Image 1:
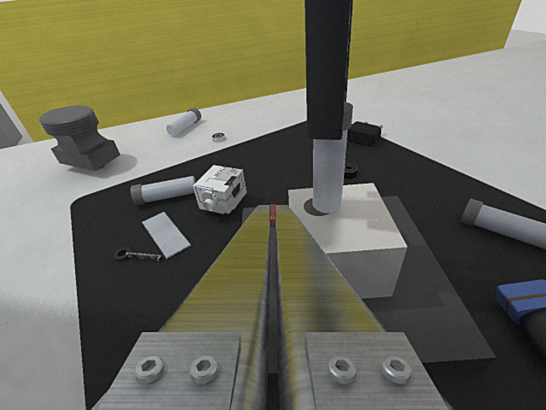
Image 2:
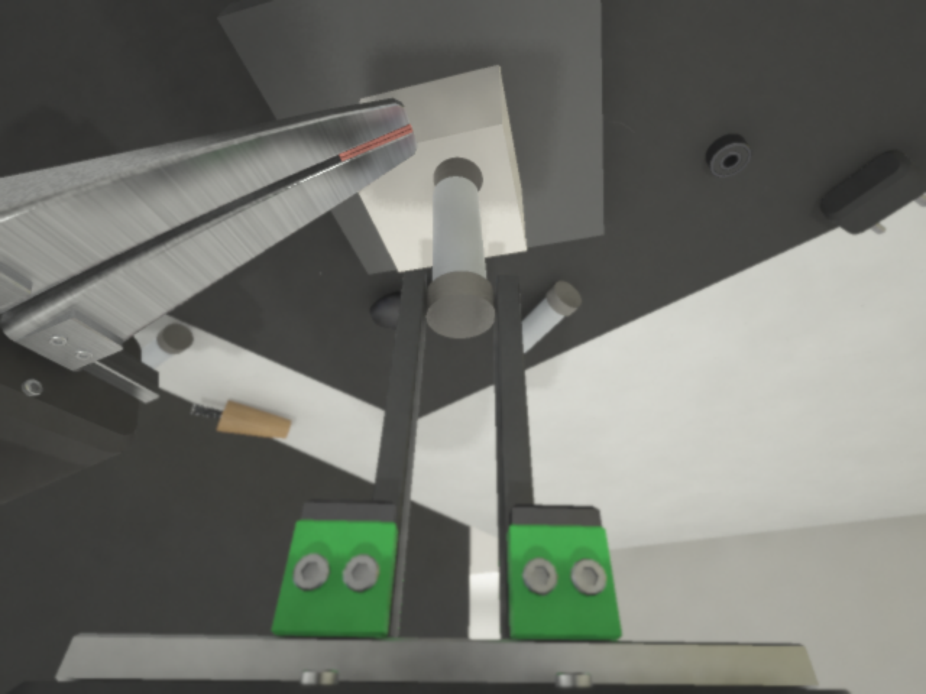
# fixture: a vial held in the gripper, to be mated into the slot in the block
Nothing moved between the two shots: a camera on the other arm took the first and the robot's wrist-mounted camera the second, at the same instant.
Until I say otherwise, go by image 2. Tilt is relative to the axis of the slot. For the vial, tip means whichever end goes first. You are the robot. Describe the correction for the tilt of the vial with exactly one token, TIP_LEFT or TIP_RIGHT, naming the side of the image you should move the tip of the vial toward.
TIP_RIGHT
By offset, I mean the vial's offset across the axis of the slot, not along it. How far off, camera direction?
4.9 mm too far from the camera.
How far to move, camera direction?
4.9 mm toward the camera.
